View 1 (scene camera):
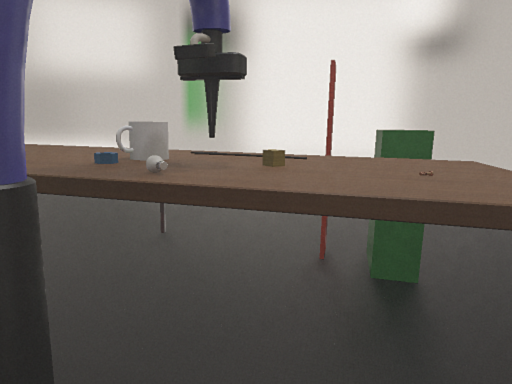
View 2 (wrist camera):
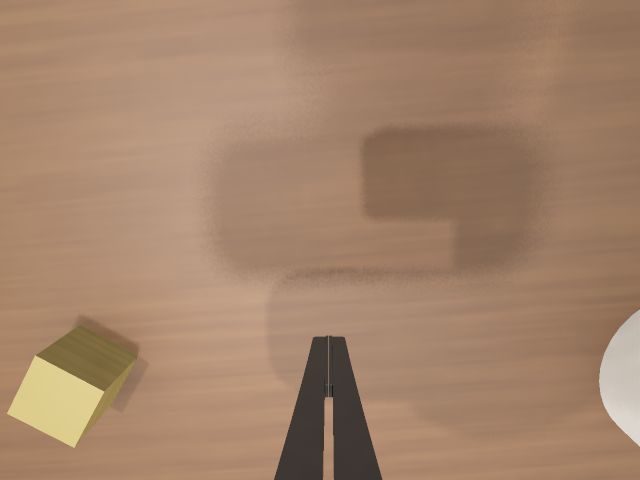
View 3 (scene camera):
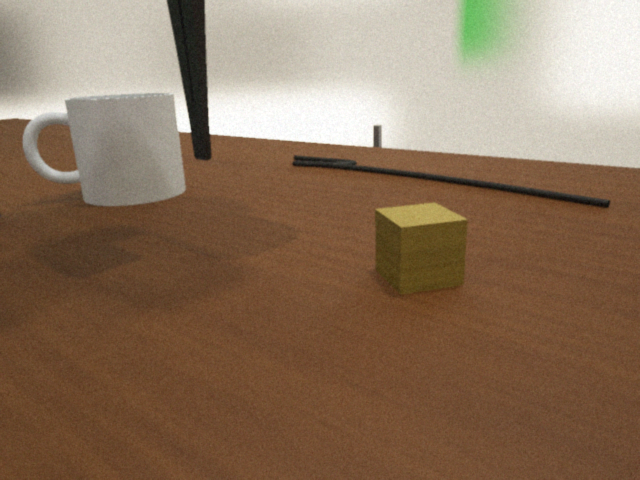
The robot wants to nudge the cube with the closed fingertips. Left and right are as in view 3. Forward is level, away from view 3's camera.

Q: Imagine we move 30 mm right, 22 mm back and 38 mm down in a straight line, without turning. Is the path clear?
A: Yes.
